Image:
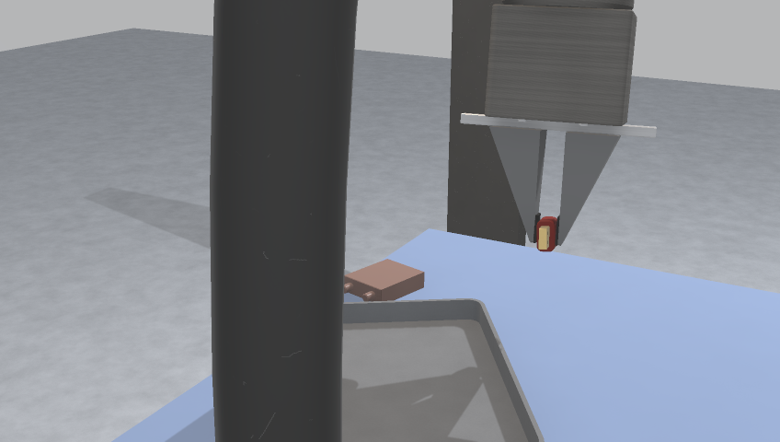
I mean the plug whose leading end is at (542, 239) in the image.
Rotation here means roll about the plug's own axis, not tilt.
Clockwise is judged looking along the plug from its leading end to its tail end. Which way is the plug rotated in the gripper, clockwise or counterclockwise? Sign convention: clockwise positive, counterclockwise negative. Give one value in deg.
-4
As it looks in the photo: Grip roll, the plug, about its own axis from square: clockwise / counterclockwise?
counterclockwise
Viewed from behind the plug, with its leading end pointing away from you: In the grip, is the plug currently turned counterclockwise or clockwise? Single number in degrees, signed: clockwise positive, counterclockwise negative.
+4
